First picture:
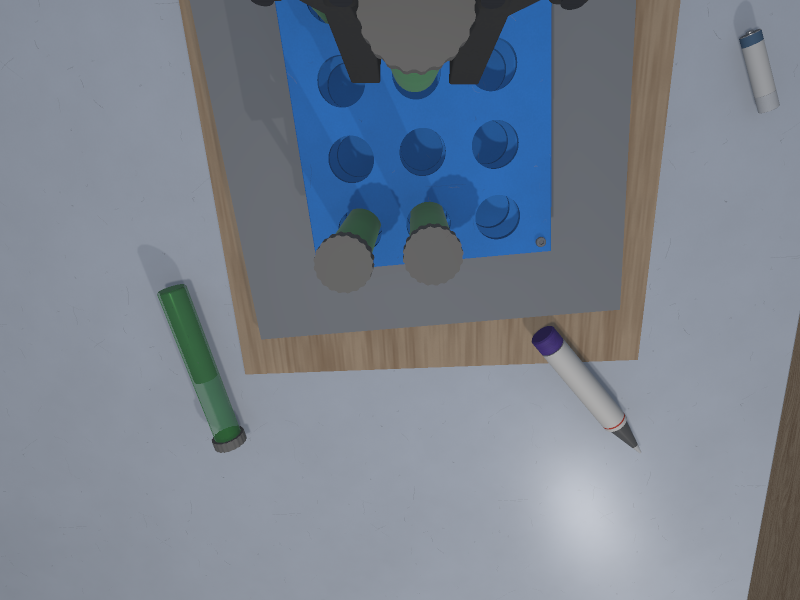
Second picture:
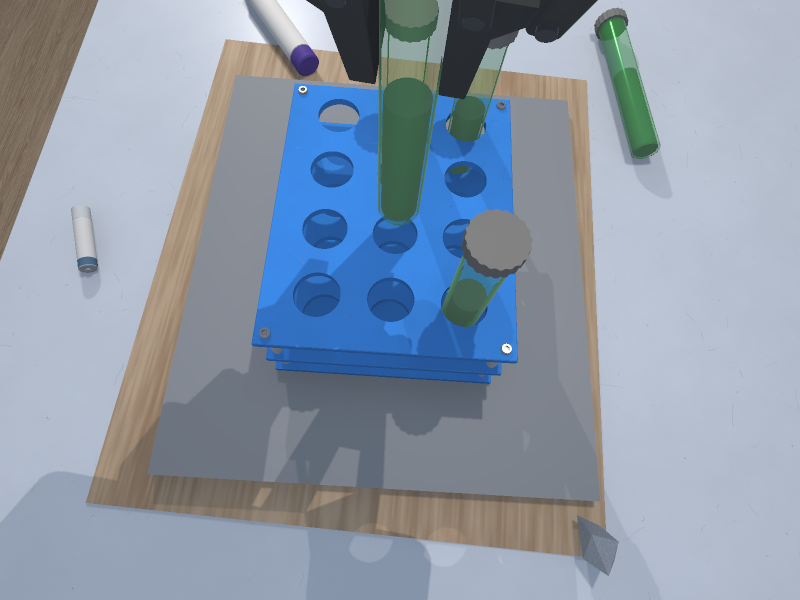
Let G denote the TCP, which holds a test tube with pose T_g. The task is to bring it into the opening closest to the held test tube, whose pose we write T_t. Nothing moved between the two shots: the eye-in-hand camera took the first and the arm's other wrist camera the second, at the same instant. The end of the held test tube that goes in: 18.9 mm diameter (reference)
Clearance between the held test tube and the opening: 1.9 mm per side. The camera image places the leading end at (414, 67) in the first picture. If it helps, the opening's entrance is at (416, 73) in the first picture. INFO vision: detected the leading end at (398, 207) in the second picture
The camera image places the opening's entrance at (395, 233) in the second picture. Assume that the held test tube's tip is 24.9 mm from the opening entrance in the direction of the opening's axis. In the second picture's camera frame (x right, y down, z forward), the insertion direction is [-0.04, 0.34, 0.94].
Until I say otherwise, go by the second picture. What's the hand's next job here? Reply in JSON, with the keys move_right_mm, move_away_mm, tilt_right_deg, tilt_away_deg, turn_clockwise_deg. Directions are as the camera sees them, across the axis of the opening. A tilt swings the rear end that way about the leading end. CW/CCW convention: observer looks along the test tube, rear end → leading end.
{"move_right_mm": -0.6, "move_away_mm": 0.1, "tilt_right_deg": 0, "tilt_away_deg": 0, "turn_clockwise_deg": 0}
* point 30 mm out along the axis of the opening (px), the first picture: (416, 66)
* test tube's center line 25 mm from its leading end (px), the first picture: (415, 61)
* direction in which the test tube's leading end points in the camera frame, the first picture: [0.03, -0.35, 0.94]
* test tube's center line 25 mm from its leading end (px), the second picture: (401, 175)
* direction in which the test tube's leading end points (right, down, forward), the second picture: [-0.04, 0.34, 0.94]
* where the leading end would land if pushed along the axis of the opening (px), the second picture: (396, 233)
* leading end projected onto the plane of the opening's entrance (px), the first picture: (414, 73)
